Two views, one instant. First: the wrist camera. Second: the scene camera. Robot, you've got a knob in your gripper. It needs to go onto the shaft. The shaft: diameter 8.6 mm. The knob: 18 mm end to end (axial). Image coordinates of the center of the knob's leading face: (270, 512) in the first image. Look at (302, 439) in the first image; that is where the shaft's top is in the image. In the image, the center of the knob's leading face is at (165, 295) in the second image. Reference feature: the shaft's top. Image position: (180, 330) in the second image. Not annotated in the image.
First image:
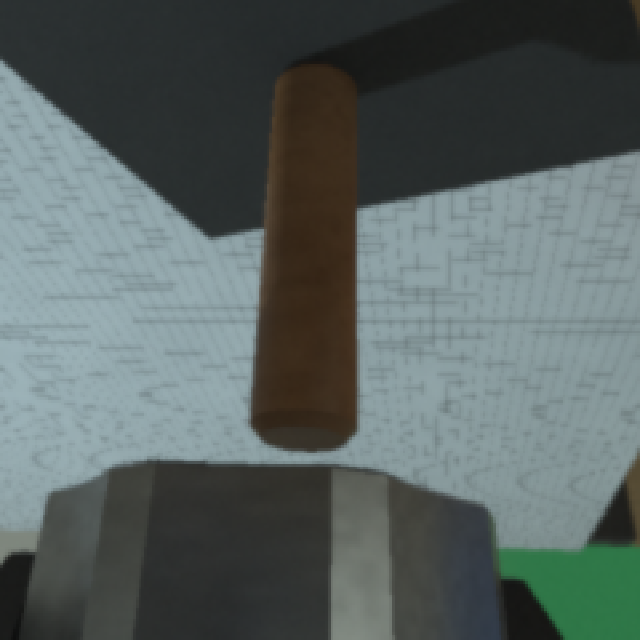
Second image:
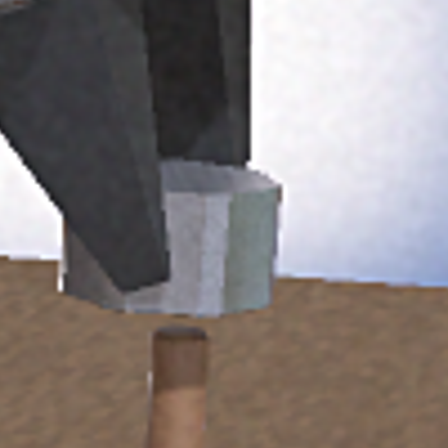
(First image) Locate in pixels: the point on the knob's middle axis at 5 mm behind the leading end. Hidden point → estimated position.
(266, 598)
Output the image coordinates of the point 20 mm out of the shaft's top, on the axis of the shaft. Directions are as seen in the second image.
(186, 194)
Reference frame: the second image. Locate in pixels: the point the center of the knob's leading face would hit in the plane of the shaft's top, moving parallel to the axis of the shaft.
(164, 331)
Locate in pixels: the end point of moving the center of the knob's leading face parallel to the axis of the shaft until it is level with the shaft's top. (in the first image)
(274, 431)
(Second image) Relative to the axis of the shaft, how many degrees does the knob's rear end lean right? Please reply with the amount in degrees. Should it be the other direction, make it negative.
2
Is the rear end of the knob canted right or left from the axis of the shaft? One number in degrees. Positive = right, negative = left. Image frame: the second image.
2
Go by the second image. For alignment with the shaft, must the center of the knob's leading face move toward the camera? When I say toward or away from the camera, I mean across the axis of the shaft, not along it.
No
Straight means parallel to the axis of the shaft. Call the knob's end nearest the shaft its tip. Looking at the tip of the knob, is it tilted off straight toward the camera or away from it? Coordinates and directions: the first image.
Toward
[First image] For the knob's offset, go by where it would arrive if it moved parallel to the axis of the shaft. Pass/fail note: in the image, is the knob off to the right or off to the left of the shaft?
Off to the left
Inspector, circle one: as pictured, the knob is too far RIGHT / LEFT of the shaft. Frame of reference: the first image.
Left
